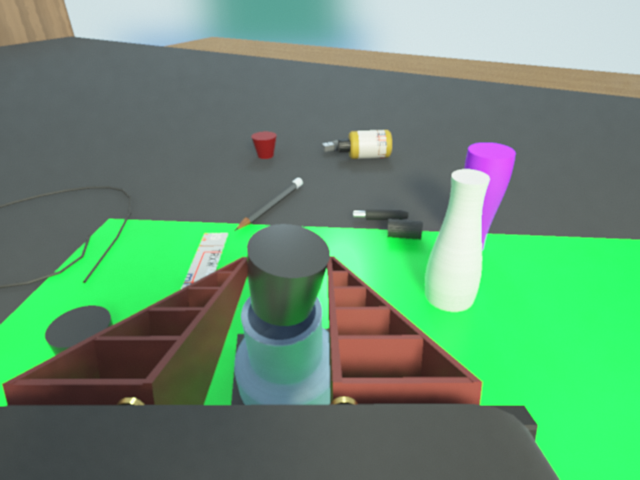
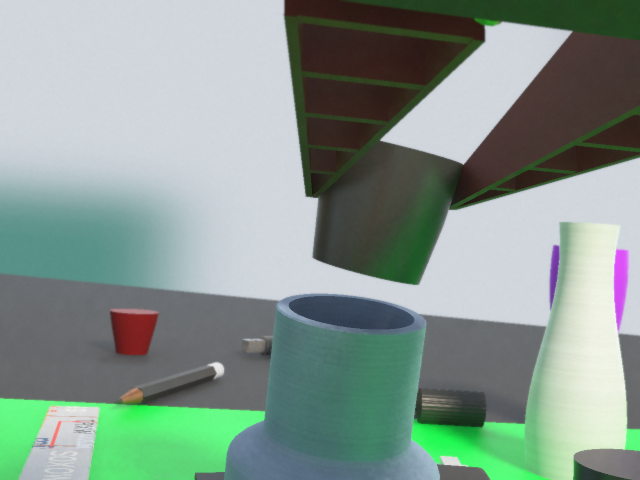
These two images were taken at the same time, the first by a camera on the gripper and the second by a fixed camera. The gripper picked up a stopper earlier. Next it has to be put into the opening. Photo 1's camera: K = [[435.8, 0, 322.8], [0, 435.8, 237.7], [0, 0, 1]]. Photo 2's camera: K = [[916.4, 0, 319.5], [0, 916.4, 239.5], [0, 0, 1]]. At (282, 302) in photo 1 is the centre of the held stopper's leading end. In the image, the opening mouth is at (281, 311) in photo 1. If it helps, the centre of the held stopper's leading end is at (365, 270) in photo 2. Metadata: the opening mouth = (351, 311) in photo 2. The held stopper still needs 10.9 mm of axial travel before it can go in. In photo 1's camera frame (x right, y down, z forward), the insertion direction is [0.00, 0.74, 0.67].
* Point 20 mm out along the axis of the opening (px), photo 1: (278, 280)
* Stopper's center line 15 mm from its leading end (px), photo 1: (285, 275)
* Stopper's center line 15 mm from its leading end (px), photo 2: (381, 206)
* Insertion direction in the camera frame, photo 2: [-0.11, 0.98, 0.16]
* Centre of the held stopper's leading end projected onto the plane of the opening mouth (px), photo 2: (360, 316)
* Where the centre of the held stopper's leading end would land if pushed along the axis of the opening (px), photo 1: (283, 318)
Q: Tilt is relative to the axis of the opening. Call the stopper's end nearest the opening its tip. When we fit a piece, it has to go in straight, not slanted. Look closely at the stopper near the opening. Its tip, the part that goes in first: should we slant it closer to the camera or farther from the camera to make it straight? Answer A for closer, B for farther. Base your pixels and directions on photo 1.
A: B
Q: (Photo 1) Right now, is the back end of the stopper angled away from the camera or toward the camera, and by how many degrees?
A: Away from the camera, 3 degrees
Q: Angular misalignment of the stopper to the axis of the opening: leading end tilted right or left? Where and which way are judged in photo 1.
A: Left
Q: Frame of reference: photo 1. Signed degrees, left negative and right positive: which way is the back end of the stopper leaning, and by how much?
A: +9°
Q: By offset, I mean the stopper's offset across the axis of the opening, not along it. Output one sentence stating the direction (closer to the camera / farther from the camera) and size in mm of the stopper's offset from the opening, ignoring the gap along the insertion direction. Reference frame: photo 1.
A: The stopper is 4 mm closer to the camera.
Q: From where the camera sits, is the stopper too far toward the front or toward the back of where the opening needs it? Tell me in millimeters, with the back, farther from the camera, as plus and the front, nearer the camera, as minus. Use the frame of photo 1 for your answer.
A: -4 mm
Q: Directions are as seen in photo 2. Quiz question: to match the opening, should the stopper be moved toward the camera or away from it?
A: Away from it
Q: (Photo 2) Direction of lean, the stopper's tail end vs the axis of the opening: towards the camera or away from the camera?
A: Away
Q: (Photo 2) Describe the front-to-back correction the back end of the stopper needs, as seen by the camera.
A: Leaning toward the camera
